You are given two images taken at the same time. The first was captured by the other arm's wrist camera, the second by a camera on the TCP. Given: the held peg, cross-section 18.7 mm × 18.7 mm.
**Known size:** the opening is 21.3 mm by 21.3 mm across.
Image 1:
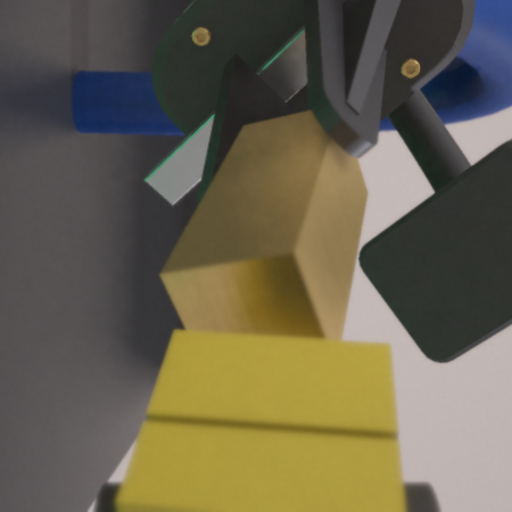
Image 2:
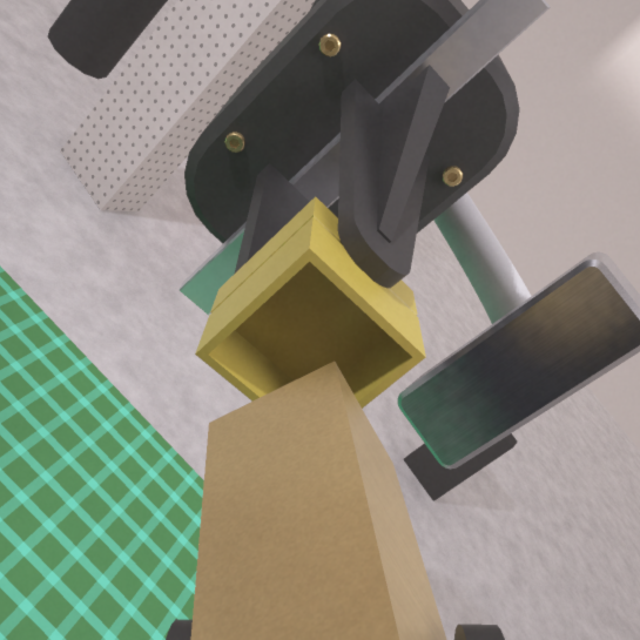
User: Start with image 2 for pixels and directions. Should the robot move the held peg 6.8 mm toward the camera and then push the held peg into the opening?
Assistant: No. Tilt the held peg's back end 7 degrees left and 3 degrees away from the camera, pivoting on its leading end. Twist it 18 degrees counterclockwise, as seen from its back end. Then make that move, and push it straight in.
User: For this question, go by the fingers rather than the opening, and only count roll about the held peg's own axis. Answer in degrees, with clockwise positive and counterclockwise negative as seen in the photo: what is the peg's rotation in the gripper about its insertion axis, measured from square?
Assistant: -27°
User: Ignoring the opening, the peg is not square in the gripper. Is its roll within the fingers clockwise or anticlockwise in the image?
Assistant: Anticlockwise
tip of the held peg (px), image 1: (249, 321)
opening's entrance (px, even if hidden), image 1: (280, 417)
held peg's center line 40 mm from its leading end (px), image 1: (300, 175)
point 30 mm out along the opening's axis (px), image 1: (295, 275)
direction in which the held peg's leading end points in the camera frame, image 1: [-0.21, 0.50, -0.84]
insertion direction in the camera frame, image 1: [-0.10, 0.45, -0.89]
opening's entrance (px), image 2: (310, 355)
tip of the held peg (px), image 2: (303, 443)
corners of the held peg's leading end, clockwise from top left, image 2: (208, 422), (334, 360), (393, 463), (275, 518)
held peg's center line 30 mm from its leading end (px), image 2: (325, 617)
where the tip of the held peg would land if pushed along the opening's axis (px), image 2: (307, 395)
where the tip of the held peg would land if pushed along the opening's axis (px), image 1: (236, 385)
